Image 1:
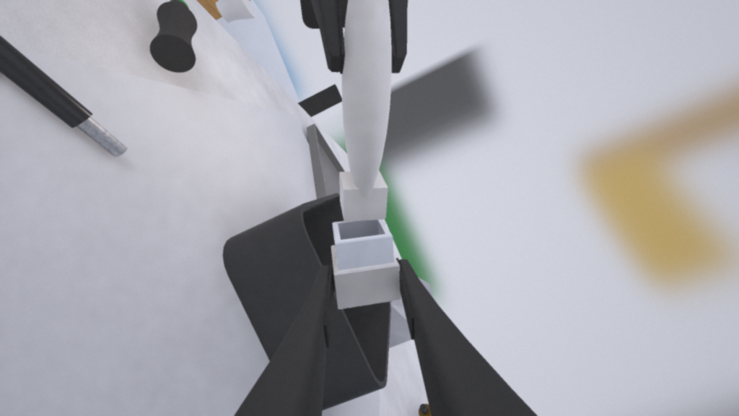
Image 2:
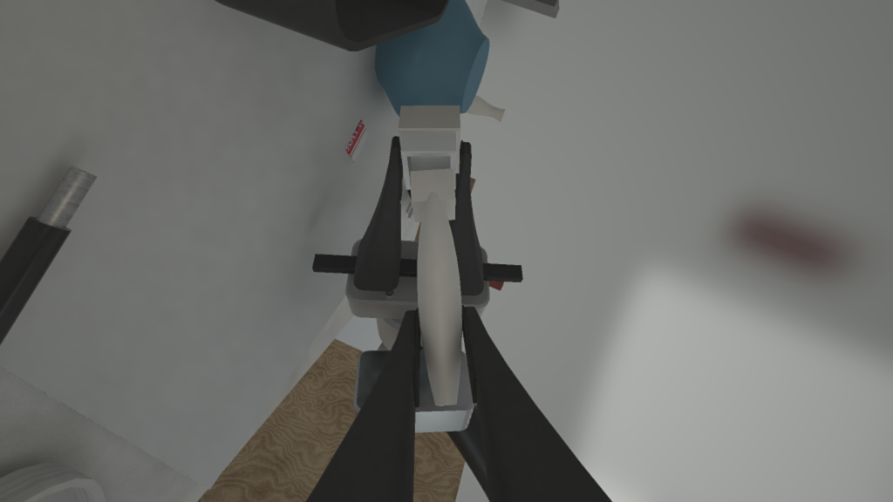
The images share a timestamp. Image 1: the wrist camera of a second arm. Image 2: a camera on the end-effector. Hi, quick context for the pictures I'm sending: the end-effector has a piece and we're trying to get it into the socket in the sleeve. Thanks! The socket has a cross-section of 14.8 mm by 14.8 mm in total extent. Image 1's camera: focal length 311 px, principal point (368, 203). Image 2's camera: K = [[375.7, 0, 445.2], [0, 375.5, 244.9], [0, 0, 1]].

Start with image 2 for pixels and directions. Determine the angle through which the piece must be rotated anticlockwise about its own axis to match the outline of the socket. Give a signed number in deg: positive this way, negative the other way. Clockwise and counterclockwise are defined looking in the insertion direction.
-1
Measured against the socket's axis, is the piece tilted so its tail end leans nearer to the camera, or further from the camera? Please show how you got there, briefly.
If it were straight, the piece would be seen about 45° from end-on
It's seen about 57° from end-on
Its tail end leans 57 - 45 = 12° further from the camera, so its tip points nearer to the camera
Final answer: further
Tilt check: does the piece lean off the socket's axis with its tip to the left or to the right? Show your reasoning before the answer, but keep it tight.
Tip at (432, 180)
50 mm back along its center line: (441, 326)
If it were straight, that would be at (427, 316)
The difference has a component of 15.0 px to the right
At about 3.59 px/mm, that's 15.0 / 3.59 = 4.2 mm
Its tail end leans asin(4.2 / 50) = 5° that way, so its tip points to the left
Final answer: left
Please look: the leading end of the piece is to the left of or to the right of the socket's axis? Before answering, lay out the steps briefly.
Tip at (432, 180), socket at (429, 172)
Gap along the axis ≈ 5.9 mm
Pushed straight in, it lands at (432, 168)
Its miss has a component of 3.1 px to the right
Scale that way ≈ 2.83 px/mm
Offset = 3.1 / 2.83 = 1.1 mm
Final answer: right
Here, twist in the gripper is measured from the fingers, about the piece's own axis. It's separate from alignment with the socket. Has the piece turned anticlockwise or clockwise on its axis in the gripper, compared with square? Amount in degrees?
anticlockwise, 1°
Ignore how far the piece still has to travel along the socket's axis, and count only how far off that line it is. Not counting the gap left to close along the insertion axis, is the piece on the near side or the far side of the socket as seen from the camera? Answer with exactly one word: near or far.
near
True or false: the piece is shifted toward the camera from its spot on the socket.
True
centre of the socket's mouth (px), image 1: (360, 228)
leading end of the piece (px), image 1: (361, 210)
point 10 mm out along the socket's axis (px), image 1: (358, 201)
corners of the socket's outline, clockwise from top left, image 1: (337, 223), (377, 218), (385, 234), (340, 239)
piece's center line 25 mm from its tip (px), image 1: (363, 140)
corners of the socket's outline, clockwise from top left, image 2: (406, 156), (450, 156), (450, 186), (410, 186)
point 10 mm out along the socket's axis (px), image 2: (428, 193)
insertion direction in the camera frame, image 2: [0.01, -0.82, 0.57]
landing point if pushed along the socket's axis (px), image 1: (363, 226)
